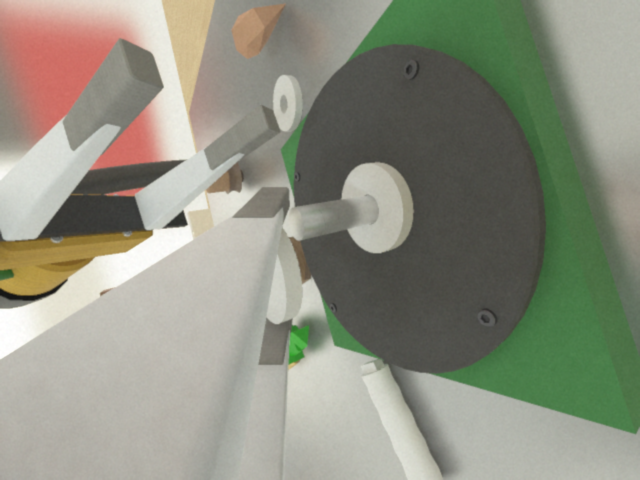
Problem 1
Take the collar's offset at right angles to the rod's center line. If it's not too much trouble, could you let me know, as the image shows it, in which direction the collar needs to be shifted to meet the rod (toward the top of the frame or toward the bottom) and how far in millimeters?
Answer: Toward the top of the frame, 15.7 mm
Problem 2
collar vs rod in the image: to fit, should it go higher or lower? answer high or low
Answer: high
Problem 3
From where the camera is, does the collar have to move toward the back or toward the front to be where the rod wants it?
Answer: front
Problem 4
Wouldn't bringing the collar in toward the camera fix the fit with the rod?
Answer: Yes
